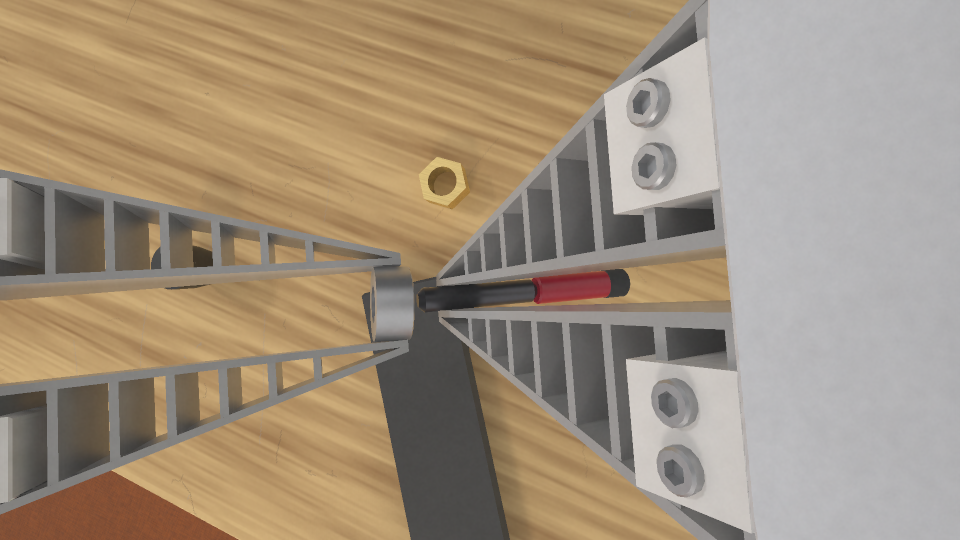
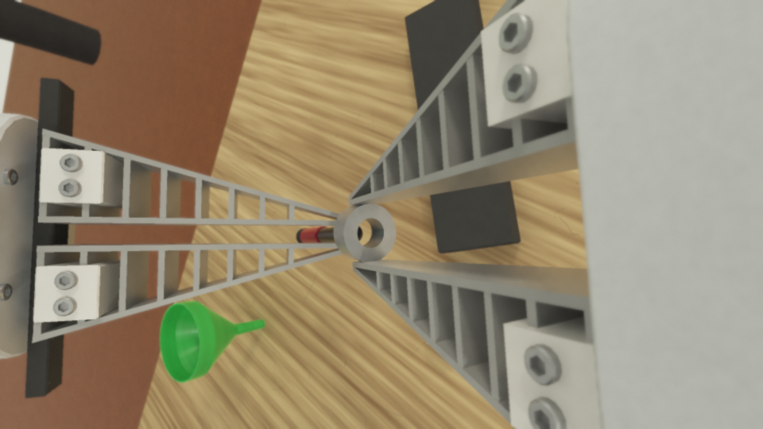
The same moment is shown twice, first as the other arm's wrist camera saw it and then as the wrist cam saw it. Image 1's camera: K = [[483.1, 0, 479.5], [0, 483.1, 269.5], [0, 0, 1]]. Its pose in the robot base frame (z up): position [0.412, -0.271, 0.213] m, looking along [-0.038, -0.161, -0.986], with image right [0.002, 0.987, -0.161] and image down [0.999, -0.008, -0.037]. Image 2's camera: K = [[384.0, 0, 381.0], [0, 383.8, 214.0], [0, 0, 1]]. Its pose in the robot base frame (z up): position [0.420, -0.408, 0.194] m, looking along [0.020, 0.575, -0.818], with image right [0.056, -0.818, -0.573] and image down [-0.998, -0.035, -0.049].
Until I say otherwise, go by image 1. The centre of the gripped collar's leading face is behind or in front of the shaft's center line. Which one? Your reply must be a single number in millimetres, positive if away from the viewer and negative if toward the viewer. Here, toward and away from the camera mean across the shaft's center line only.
0.0
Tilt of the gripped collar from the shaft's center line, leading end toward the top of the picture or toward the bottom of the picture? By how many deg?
4 deg down
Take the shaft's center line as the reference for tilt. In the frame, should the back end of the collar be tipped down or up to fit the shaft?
down
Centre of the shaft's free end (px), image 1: (417, 300)
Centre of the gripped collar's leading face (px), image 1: (408, 303)
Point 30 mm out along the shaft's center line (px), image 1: (310, 310)
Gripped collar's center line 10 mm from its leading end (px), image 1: (374, 304)
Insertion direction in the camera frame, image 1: [0.95, -0.07, 0.31]
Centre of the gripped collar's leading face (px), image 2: (359, 232)
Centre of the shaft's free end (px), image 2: (356, 233)
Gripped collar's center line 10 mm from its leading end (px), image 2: (370, 232)
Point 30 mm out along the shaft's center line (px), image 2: (393, 231)
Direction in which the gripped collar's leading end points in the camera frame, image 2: [-0.47, 0.01, 0.88]
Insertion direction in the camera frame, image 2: [-0.47, 0.07, 0.88]
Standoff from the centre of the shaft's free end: 2.8 mm
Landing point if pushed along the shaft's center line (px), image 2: (356, 232)
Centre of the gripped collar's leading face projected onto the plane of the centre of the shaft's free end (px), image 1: (417, 302)
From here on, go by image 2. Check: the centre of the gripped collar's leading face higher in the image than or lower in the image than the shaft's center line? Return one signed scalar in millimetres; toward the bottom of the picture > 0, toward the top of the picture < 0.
-0.5
